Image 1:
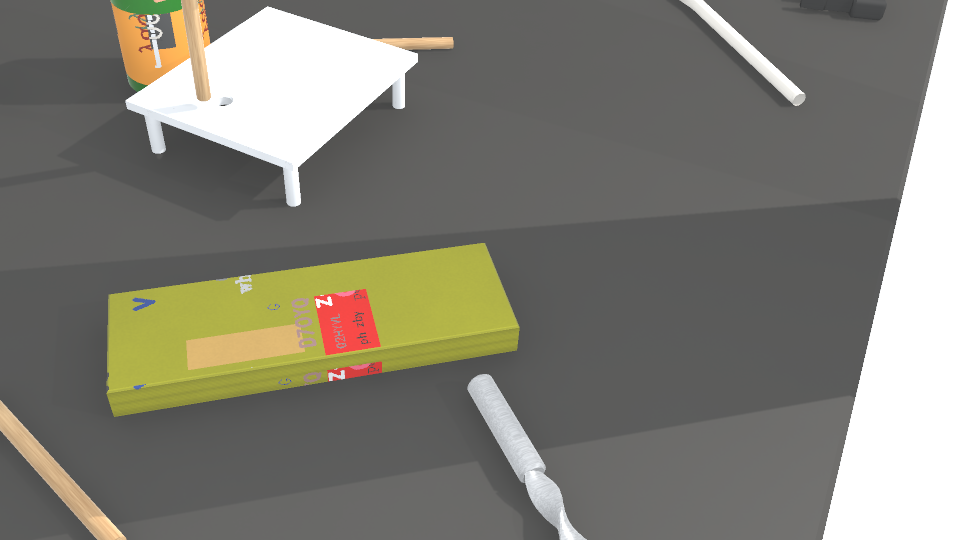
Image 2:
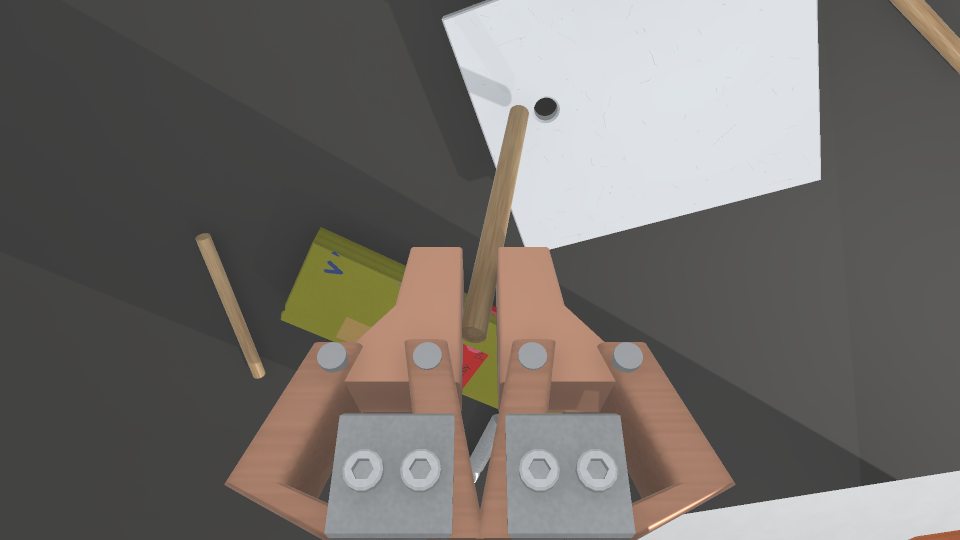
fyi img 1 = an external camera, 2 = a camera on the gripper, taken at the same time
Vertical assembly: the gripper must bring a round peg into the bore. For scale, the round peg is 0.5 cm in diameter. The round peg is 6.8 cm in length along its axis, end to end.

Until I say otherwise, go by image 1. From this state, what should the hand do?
Swing the round peg's rear end 16° to the far side, pivoting on its leading end. Shift the round peg 6 mm right and 3 mm to the far side. Then push it straight in.
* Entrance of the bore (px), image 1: x=223, y=100
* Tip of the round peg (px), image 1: x=203, y=96
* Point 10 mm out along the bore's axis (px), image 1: x=219, y=76
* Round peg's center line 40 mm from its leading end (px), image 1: x=190, y=10
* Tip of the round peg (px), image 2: x=519, y=113
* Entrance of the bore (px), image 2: x=545, y=109
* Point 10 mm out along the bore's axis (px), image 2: x=547, y=124
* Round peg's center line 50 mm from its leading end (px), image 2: x=488, y=260
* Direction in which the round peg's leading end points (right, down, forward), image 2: [0.17, -0.76, 0.63]
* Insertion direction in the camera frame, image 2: [0.05, -0.58, 0.81]
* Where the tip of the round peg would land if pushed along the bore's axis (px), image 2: x=519, y=107
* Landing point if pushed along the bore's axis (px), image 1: x=205, y=106
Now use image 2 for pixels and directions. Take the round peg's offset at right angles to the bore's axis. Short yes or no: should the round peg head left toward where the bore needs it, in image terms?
No
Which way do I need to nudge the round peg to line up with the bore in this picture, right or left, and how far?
Right, 7 mm
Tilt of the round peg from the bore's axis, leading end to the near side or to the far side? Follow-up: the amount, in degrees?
Near side, 14°
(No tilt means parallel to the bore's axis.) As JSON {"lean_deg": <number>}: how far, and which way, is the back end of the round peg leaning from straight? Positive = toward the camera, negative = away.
{"lean_deg": -14}
